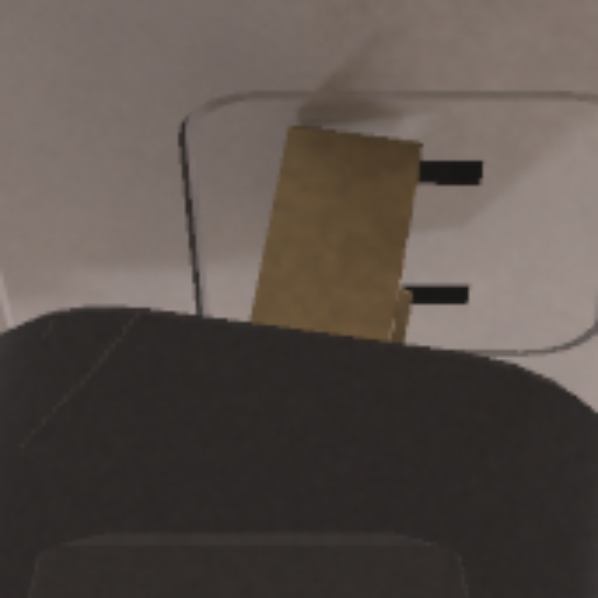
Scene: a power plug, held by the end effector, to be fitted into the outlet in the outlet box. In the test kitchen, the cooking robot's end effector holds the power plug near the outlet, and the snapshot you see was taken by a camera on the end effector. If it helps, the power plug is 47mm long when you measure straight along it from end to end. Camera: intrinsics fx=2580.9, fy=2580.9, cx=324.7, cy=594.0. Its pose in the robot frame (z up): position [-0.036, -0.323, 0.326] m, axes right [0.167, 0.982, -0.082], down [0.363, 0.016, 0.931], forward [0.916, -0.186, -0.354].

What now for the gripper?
Tilt the power plug's back end 9 deg to the right and 5 deg further from the camera, pivoting on its tip. Shift the power plug 3 mm to the right and 4 mm further from the camera. Then push it straight in.
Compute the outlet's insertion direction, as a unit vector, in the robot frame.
[-0.01, -0.08, -1.00]
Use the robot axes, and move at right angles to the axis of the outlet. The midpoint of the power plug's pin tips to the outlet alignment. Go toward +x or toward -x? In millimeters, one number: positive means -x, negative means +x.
-5
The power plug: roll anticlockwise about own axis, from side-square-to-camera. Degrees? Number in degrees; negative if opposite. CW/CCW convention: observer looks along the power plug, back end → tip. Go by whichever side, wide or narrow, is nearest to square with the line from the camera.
5
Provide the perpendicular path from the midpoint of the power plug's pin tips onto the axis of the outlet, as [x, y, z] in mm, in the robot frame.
[4.7, 1.9, -0.2]
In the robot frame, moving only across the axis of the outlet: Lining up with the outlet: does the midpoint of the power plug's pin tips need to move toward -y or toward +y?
+y
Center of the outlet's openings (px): (405, 236)
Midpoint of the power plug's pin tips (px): (354, 215)
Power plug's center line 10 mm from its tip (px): (322, 389)
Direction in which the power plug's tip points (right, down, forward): [0.15, -0.89, 0.43]
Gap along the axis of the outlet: 1 mm
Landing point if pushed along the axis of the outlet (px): (353, 194)
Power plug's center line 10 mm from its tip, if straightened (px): (354, 400)
